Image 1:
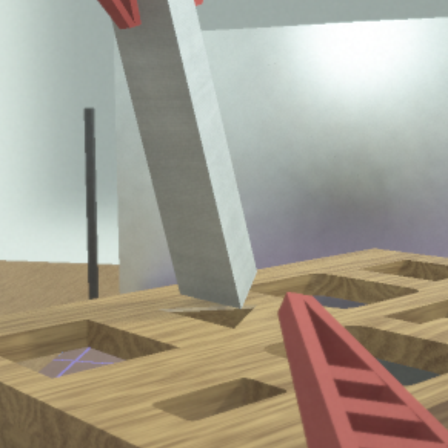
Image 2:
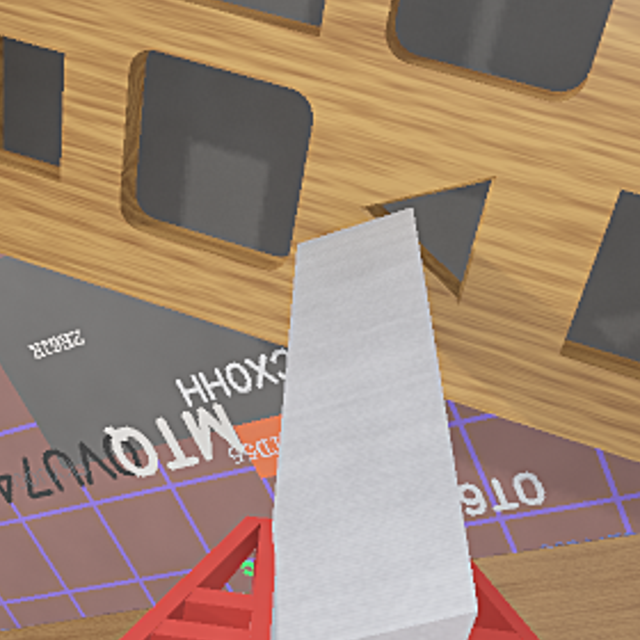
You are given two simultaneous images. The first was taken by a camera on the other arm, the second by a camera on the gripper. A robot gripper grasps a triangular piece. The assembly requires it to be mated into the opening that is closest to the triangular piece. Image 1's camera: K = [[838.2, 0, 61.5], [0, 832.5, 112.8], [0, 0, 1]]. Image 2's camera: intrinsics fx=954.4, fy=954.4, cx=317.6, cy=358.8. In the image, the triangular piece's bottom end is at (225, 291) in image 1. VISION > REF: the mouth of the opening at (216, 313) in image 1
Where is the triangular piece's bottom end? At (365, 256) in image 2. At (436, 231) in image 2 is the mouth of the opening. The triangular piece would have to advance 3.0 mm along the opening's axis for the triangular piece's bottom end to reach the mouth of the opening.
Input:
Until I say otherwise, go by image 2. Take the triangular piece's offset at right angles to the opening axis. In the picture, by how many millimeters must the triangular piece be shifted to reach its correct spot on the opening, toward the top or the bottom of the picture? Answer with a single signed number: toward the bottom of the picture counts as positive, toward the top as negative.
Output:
-5.4 mm
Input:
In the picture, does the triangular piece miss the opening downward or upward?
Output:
It misses downward in the picture.
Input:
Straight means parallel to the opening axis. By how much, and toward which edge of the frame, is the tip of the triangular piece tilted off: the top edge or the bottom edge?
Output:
2.6° toward the top edge
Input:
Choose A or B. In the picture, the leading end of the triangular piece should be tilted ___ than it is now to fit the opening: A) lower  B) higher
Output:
A
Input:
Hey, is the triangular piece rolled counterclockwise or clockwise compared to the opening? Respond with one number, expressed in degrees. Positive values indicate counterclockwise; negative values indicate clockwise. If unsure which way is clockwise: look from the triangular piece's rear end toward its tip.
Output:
0.0
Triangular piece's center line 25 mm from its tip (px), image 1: (205, 206)
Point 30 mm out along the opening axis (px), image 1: (213, 197)
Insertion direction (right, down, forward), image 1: [0.02, 1.00, -0.01]
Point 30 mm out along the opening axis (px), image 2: (399, 298)
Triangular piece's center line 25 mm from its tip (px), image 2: (368, 321)
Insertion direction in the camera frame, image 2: [0.30, -0.47, 0.83]
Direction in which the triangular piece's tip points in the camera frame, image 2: [0.02, -0.53, 0.85]
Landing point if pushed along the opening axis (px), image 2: (369, 250)
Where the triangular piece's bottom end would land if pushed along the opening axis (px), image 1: (226, 302)
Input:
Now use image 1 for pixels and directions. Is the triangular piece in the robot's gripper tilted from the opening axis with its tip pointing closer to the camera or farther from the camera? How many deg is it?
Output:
12.4 degrees farther
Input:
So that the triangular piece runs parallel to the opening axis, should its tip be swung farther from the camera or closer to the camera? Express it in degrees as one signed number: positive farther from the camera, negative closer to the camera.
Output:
-12.4
